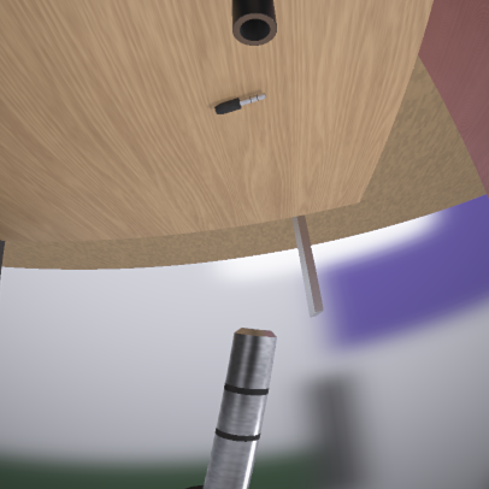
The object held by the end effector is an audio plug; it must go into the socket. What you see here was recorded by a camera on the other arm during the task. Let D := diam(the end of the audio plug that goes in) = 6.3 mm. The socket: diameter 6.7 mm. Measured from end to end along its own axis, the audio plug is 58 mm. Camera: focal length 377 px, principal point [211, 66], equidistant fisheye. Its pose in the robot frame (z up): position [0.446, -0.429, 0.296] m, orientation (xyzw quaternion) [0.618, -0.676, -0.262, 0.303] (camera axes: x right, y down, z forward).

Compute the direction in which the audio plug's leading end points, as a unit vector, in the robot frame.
[0.07, -0.25, -0.96]
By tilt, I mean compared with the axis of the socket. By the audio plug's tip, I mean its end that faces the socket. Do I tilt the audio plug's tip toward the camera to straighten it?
No.
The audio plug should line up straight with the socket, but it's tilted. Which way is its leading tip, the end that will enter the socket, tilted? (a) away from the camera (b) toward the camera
b
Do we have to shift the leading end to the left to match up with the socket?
no
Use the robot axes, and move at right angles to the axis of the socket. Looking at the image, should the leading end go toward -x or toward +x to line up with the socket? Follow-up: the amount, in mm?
4.1 mm +x
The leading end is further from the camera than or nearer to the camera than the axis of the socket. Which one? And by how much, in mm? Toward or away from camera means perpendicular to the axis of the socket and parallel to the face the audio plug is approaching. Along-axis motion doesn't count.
4.0 mm further
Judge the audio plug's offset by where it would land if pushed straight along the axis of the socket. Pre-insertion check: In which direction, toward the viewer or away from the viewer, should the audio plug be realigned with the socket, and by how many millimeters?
Toward the viewer, 4.0 mm
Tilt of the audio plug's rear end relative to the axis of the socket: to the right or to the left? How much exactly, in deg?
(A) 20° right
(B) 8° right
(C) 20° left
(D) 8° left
D
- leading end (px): [256, 329]
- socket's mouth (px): [254, 30]
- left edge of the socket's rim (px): [239, 31]
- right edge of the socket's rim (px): [270, 29]
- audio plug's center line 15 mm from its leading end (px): [240, 420]
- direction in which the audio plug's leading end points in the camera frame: [0.17, -0.78, 0.61]
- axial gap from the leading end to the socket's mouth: 57.8 mm
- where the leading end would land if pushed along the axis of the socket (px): [249, 43]
